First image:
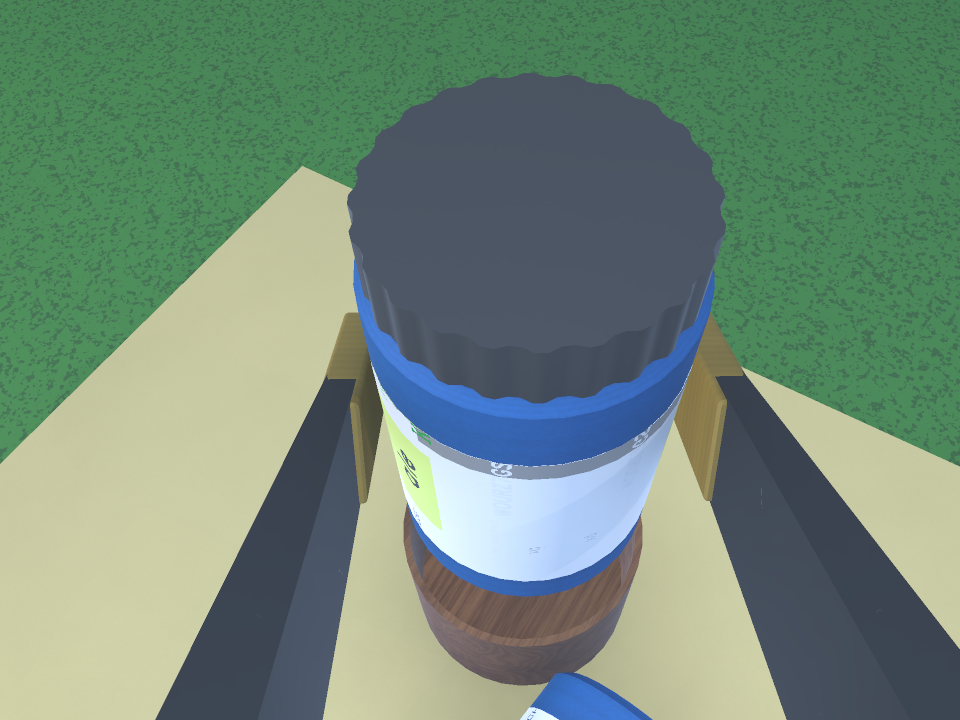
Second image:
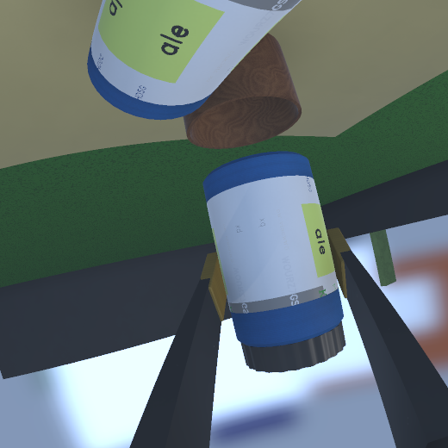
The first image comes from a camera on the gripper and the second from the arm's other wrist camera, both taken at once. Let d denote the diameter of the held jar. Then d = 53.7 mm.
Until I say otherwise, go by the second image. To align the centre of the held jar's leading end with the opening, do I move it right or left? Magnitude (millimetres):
0 mm
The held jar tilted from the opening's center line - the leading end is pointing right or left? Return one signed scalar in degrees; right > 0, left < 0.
1
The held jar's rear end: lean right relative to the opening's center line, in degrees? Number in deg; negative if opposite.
-1
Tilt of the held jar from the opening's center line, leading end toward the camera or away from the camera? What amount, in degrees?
0 deg
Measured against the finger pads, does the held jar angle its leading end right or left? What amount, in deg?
left, 1 deg
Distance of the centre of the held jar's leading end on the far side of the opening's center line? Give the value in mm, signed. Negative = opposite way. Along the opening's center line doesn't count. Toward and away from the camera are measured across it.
0
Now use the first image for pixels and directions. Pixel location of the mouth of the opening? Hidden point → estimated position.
[522, 524]
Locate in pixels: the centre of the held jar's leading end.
[524, 482]
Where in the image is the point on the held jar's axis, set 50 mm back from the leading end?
[528, 365]
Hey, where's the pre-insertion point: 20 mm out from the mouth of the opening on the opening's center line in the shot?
[522, 492]
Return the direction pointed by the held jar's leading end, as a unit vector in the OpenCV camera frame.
[0.03, 0.54, 0.84]
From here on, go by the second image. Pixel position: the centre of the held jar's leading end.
[255, 170]
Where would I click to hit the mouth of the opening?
[244, 125]
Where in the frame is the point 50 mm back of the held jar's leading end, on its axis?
[277, 268]
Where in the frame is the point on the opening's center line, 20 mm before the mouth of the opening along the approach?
[253, 159]
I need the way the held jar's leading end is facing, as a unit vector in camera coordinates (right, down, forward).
[-0.22, -0.98, 0.00]
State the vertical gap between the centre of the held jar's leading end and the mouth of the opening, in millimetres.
26 mm
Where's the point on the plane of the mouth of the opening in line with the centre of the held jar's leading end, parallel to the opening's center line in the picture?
[244, 125]
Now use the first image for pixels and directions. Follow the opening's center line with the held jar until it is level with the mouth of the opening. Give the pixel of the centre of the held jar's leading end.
[523, 525]
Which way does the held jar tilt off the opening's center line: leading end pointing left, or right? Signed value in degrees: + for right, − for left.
-1
